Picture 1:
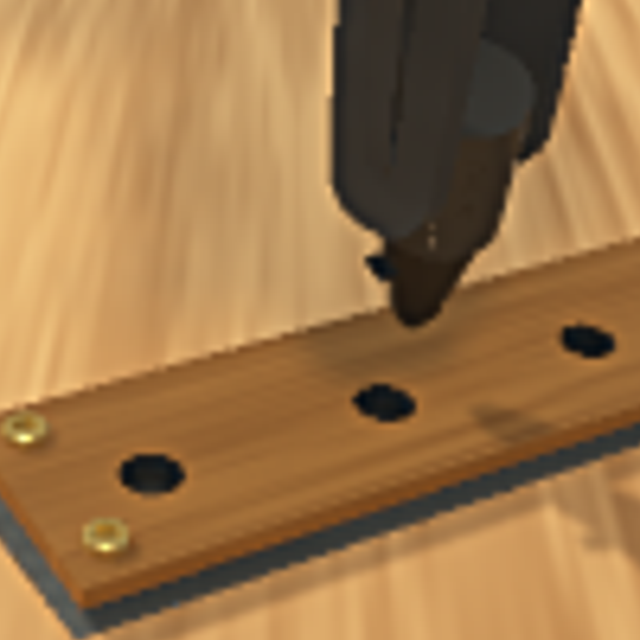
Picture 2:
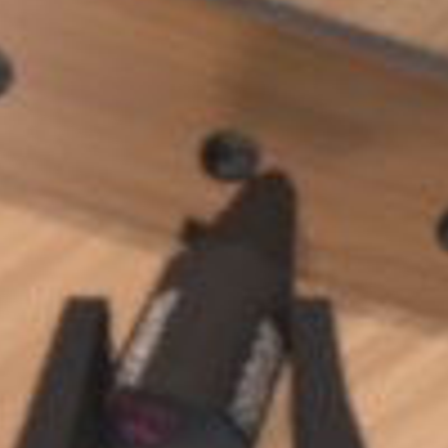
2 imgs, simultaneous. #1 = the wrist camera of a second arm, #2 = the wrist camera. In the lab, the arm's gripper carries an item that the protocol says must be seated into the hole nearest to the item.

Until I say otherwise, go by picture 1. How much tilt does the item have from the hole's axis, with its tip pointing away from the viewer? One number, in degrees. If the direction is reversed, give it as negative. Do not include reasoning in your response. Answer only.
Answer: 19
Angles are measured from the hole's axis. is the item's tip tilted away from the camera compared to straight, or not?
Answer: yes
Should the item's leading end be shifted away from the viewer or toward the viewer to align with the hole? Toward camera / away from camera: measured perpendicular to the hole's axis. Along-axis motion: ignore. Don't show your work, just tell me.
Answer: Toward
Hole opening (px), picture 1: [384, 403]
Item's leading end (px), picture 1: [411, 317]
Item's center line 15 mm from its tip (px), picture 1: [428, 241]
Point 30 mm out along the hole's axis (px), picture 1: [412, 193]
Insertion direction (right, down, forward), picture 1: [-0.09, 0.88, 0.47]
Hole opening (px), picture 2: [229, 156]
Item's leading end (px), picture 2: [276, 178]
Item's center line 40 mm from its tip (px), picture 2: [172, 432]
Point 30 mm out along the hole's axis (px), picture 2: [225, 275]
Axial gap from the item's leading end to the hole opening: 9.4 mm
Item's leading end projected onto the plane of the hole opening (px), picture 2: [274, 147]
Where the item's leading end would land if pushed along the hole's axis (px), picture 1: [402, 379]
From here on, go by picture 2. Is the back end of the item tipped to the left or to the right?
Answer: left
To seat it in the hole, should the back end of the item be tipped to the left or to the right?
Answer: right
